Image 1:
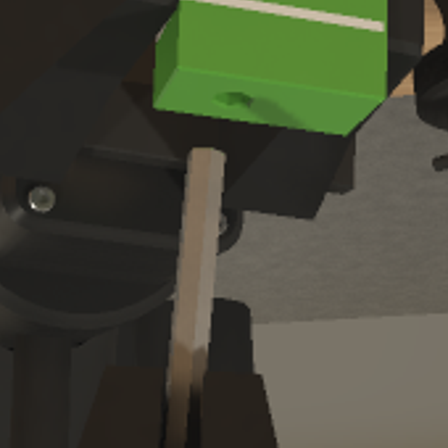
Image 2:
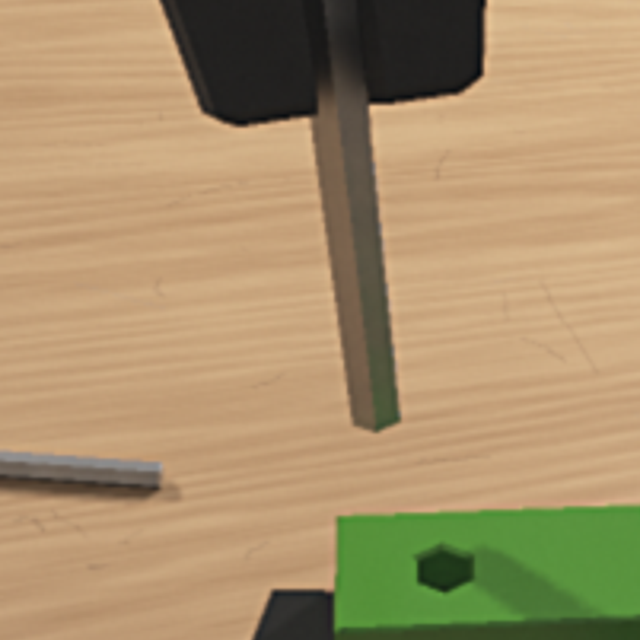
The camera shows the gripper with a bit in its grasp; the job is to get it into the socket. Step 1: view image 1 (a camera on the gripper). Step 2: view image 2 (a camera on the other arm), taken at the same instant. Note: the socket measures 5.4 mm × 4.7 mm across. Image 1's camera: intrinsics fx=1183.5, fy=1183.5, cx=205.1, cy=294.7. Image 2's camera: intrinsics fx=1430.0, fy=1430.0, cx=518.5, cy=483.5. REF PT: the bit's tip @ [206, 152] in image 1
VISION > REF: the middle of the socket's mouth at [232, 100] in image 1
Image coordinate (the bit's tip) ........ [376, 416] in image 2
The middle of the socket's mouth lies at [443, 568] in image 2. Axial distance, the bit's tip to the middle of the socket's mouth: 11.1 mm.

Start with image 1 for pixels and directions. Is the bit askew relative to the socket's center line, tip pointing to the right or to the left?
Right
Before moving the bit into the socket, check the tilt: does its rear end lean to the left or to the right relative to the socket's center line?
Left
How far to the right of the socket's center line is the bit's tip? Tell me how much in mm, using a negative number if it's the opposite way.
-3.1
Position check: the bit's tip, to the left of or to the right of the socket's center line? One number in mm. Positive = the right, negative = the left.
-3.1
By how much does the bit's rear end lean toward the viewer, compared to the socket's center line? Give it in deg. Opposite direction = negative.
-1
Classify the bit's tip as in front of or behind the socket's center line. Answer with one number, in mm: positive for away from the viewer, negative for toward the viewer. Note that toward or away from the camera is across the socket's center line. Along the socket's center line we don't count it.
-9.2
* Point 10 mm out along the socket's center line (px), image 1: [230, 170]
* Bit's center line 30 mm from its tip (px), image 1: [185, 388]
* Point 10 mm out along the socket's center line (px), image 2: [441, 487]
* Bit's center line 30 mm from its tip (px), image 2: [339, 112]
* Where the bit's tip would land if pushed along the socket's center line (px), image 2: [382, 506]
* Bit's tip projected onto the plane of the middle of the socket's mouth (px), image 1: [210, 71]
